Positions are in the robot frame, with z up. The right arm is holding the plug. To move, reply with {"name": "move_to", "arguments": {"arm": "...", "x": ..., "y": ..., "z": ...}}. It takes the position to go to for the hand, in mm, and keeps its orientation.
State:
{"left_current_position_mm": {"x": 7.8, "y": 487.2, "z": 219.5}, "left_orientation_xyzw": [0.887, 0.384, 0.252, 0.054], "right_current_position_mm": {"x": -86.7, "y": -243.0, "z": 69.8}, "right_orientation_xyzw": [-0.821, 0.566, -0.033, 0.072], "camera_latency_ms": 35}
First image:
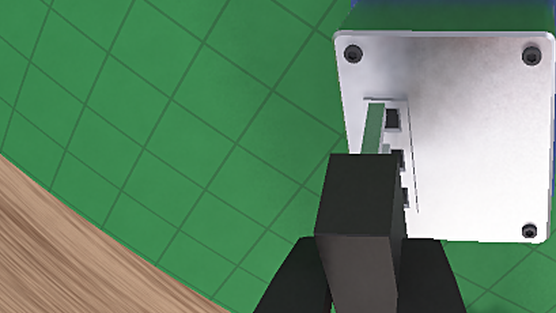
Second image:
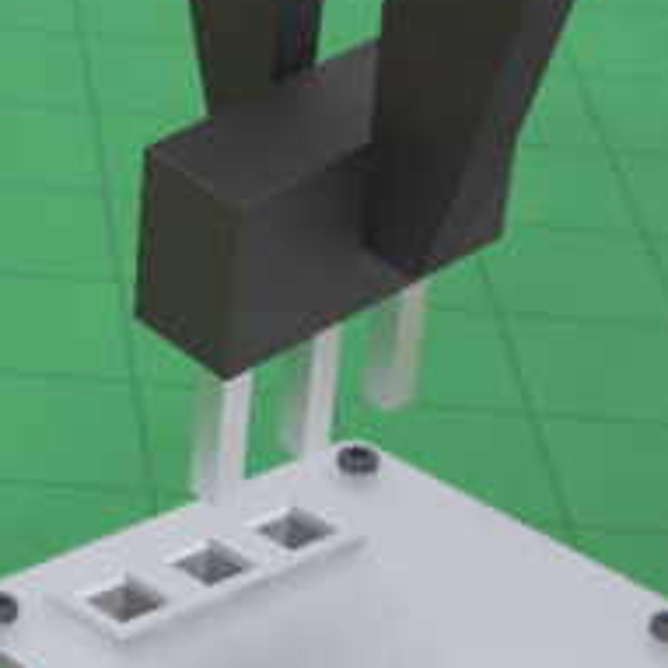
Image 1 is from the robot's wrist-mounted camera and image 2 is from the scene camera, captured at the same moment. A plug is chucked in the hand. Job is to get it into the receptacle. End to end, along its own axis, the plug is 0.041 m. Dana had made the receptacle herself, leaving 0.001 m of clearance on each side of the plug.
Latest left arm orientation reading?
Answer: [0.887, 0.384, 0.252, 0.054]
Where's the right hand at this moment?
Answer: {"x": -86.7, "y": -243.0, "z": 69.8}
